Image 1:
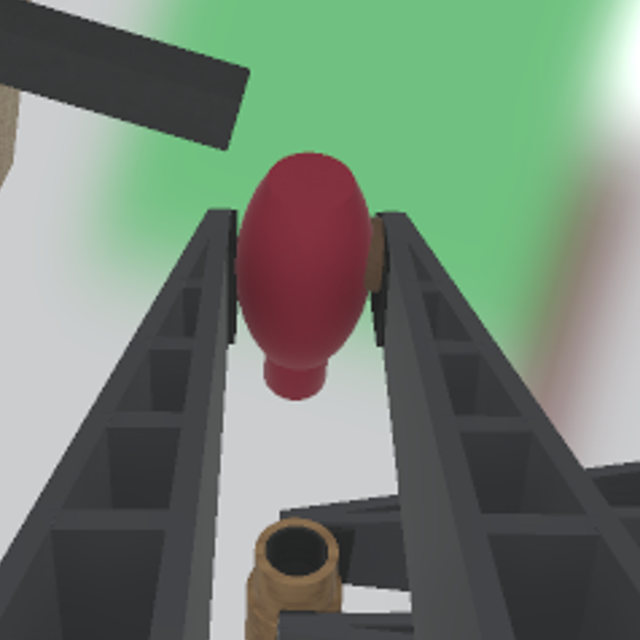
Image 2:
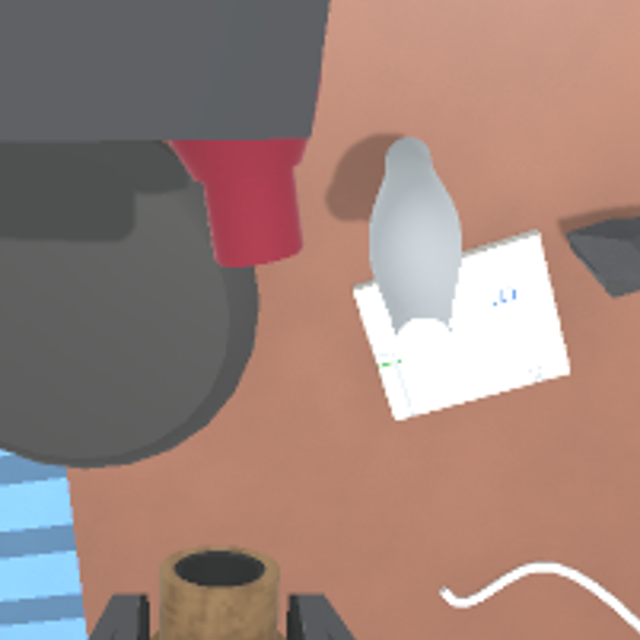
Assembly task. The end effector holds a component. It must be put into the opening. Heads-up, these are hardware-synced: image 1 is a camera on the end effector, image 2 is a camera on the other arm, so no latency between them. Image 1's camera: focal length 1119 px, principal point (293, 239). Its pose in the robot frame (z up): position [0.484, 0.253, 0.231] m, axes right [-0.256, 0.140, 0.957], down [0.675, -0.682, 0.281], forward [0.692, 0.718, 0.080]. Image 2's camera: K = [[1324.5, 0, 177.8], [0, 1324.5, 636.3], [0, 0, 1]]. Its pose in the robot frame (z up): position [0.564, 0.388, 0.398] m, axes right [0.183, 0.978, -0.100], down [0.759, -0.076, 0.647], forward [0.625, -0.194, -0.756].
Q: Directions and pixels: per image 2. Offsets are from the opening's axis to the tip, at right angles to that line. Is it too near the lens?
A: No
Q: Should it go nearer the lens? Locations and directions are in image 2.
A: Yes
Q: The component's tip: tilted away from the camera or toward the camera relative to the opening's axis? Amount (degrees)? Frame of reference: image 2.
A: 1° away
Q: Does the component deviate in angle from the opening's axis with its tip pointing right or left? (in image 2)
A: Right
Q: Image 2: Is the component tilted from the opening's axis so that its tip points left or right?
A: Right
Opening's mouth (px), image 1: (296, 550)
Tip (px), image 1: (294, 376)
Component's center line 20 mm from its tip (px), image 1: (301, 295)
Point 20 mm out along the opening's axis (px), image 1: (300, 474)
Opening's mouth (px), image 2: (219, 568)
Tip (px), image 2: (259, 255)
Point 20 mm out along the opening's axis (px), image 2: (221, 416)
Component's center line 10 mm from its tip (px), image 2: (247, 166)
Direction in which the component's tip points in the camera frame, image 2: [0.17, 0.87, 0.45]
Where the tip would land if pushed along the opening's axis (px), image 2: (251, 563)
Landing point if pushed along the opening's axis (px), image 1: (287, 532)
